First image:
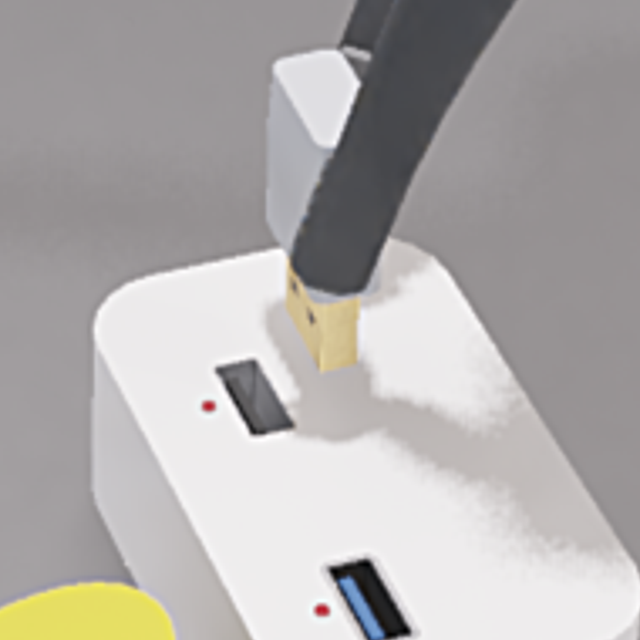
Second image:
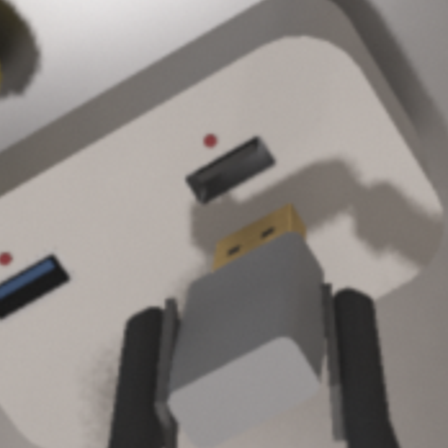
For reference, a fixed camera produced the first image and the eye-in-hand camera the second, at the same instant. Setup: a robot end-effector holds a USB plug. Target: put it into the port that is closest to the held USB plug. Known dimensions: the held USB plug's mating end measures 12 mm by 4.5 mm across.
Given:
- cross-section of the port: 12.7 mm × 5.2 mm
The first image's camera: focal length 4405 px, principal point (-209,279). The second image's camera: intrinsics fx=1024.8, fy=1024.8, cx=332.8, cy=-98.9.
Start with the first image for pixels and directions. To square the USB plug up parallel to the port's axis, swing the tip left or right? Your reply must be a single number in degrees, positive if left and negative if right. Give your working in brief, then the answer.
Tip at (320,335)
30 mm back along its center line: (327,130)
If it were straight, that would be at (332,123)
The difference has a component of 4.0 px left
At about 9.35 px/mm, that's 4.0 / 9.35 = 0.4 mm
Its rear end leans asin(0.4 / 30) = 1° that way, so its tip points right
Answer: +1

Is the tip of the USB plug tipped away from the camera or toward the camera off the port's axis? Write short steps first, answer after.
Tip at (320,335)
30 mm back along its center line: (327,130)
If it were straight, that would be at (332,123)
The difference has a component of 6.7 px toward the camera
At about 5.68 px/mm, that's 6.7 / 5.68 = 1.2 mm
Its rear end leans asin(1.2 / 30) = 2° that way, so its tip points away from the camera
Answer: Away

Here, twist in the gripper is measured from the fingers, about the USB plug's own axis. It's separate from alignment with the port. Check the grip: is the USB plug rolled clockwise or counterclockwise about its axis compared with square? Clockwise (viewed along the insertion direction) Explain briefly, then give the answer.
Across its tip, its midline runs from (301,339) to (339,330)
Square in the fingers, that would run from (300,333) to (340,336)
So it's rolled about 25° counterclockwise
Answer: Counterclockwise

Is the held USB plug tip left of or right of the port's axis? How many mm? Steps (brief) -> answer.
Tip at (320,335), port at (254,397)
Gap along the axis ≈ 6.6 mm
Pushed straight in, it lands at (318,379)
Its miss has a component of 63.1 px right
Scale that way ≈ 8.92 px/mm
Offset = 63.1 / 8.92 = 7.1 mm
Answer: 7.1 mm right

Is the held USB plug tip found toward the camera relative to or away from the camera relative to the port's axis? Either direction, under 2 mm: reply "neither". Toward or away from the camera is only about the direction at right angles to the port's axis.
Away

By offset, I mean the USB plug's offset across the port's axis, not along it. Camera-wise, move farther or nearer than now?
Nearer

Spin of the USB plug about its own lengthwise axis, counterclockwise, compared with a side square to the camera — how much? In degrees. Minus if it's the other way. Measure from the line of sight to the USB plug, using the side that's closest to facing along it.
+22
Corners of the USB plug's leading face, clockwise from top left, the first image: (283,305), (320,296), (358,365), (320,374)
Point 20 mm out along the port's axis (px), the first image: (259,260)
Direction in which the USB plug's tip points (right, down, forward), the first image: [0.05, 0.74, 0.67]
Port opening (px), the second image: (230,170)
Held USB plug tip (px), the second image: (261,234)
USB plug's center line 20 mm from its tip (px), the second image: (252,316)
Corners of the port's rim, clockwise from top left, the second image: (182,177), (258,134), (277,163), (201,206)
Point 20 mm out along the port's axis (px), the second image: (222,240)
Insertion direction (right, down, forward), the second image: [-0.05, -0.18, 0.98]
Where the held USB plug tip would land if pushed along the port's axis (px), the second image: (262,211)

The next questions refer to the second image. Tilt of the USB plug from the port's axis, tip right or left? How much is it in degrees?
2 degrees right

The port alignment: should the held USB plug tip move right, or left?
Left

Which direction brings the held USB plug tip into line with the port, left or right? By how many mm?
5.1 mm left
